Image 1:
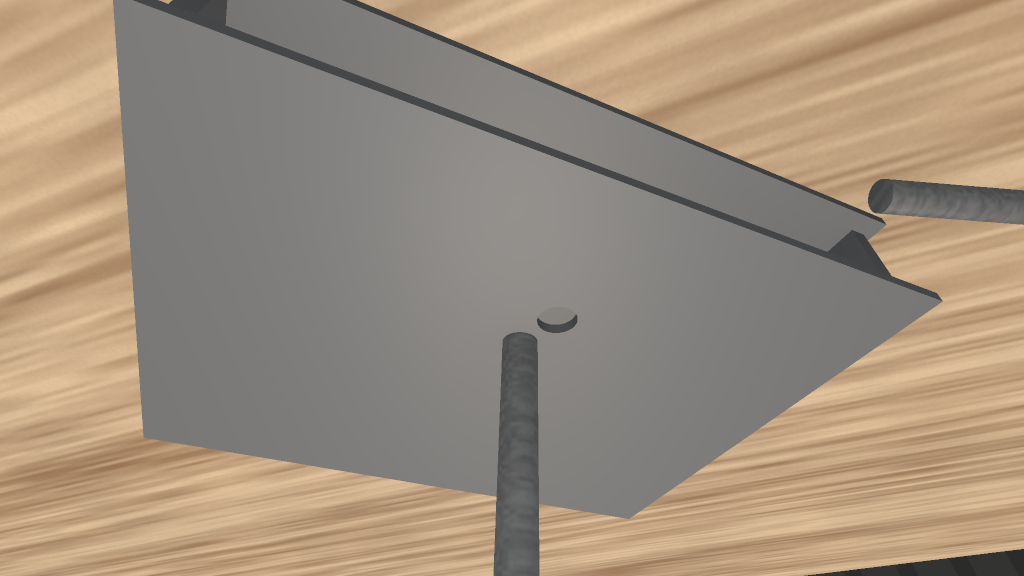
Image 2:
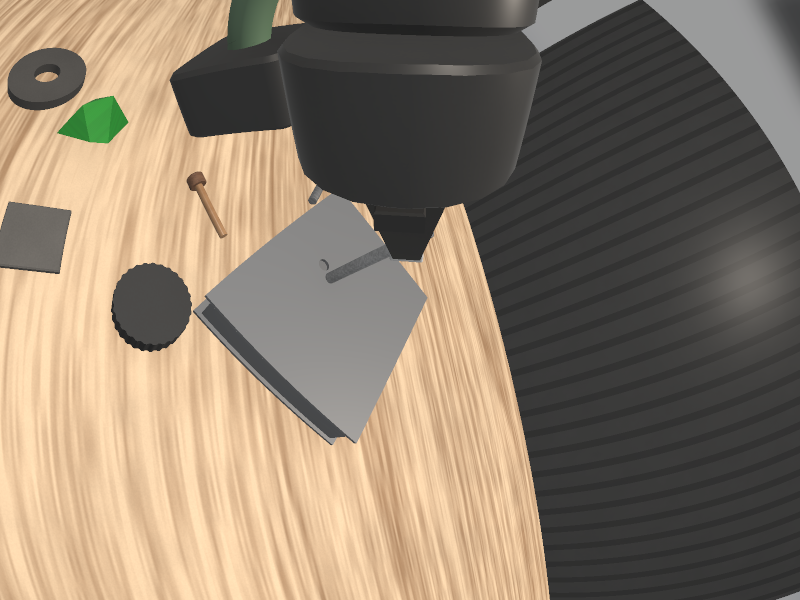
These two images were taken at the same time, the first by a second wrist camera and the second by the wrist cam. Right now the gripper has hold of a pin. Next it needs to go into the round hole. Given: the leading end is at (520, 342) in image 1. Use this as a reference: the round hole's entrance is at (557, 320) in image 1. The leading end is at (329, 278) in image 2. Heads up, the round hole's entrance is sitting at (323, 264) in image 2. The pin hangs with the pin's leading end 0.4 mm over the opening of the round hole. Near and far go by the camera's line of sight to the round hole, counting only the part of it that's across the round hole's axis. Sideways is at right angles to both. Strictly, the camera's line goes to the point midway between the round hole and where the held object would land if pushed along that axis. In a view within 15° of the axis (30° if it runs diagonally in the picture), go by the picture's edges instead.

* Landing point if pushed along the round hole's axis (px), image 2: (329, 278)
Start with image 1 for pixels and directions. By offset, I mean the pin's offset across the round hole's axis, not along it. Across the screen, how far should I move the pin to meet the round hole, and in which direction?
7 mm to the right
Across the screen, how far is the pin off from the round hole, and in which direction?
7 mm to the left
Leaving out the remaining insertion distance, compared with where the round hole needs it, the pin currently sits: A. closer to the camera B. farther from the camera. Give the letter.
B
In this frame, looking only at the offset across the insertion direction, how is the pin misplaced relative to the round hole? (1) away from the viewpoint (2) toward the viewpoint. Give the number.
1
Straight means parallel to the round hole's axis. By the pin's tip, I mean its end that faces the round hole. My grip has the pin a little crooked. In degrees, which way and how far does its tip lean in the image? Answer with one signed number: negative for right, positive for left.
-2°
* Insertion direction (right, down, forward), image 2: [-0.72, 0.34, 0.60]
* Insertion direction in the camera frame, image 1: [-0.01, -0.72, 0.70]
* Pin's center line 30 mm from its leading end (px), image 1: (517, 523)
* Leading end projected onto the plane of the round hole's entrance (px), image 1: (520, 340)
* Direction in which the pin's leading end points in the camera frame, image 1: [0.02, -0.77, 0.63]
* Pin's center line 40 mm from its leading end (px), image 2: (386, 250)
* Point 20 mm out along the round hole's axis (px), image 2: (347, 248)
